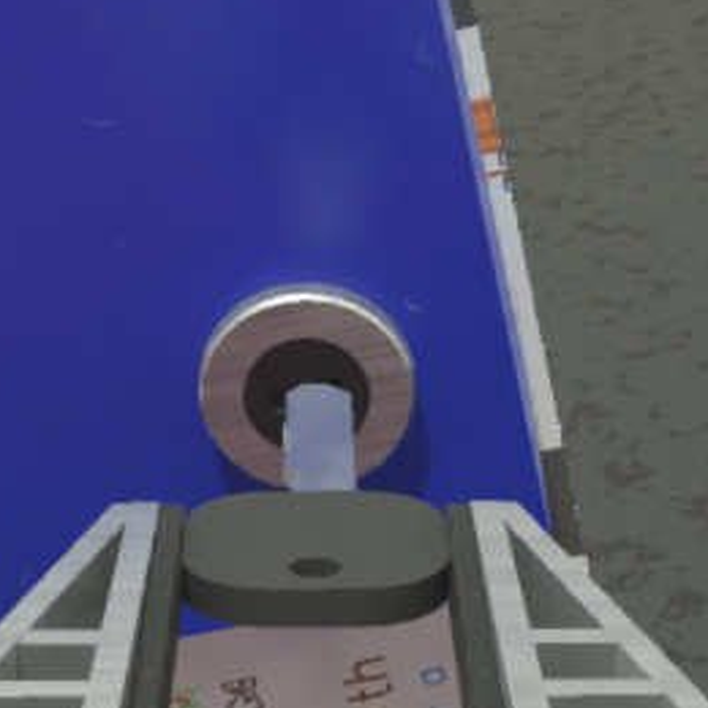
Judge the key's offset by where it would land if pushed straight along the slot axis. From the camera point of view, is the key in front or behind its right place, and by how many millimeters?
In front, 7 mm
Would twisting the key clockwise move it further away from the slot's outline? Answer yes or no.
Yes
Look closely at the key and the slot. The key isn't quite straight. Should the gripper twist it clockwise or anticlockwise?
anticlockwise
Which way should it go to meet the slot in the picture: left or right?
Left
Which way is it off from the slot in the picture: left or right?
Right
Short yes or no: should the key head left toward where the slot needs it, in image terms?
Yes
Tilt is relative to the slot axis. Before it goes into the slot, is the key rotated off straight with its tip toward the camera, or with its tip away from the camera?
It's rotated with its tip away from the camera.
